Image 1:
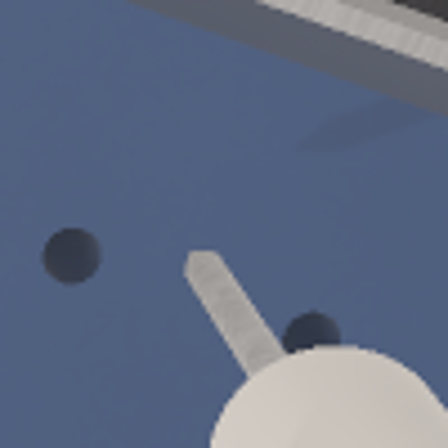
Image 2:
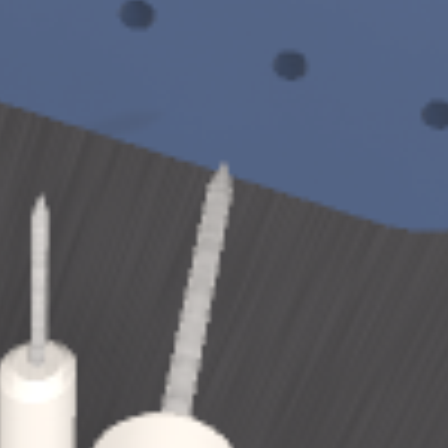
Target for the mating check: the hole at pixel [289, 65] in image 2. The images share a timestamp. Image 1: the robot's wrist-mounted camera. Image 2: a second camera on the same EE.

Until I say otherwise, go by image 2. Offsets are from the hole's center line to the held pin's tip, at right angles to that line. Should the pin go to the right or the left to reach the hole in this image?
The right
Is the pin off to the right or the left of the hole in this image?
The left
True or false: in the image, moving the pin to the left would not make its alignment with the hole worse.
False
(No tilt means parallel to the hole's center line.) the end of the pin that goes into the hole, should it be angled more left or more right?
right
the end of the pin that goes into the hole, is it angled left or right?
left
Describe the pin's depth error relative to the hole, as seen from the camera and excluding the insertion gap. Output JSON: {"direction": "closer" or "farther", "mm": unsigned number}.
{"direction": "farther", "mm": 4}
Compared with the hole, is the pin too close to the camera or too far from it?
Too far
